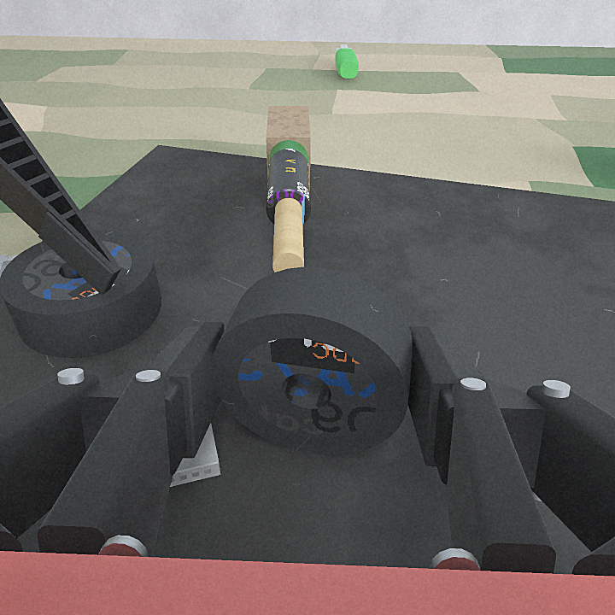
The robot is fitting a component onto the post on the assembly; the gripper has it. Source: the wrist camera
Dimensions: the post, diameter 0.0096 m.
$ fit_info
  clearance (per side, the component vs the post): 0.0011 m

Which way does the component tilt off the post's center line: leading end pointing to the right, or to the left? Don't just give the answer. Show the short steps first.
Leading end at (321, 340)
10 mm back along its center line: (313, 367)
If it were straight, that would be at (323, 368)
The difference has a component of 9.6 px to the left
At about 4.09 px/mm, that's 9.6 / 4.09 = 2.3 mm
Its rear end leans asin(2.3 / 10) = 13° that way, so its leading end points to the right
Final answer: right
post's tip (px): (288, 266)
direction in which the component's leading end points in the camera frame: [0.21, -0.62, 0.75]
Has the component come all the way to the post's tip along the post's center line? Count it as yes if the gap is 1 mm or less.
no
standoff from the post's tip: 33.8 mm
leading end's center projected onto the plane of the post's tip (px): (316, 265)
